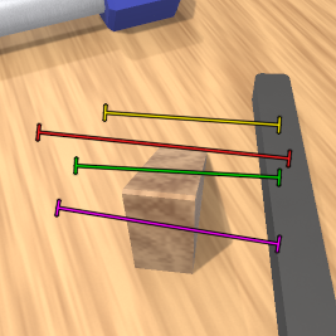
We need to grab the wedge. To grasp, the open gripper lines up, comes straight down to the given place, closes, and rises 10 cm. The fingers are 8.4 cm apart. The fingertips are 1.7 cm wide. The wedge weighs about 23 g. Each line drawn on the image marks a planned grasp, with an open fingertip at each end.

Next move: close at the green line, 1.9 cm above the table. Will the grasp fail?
No
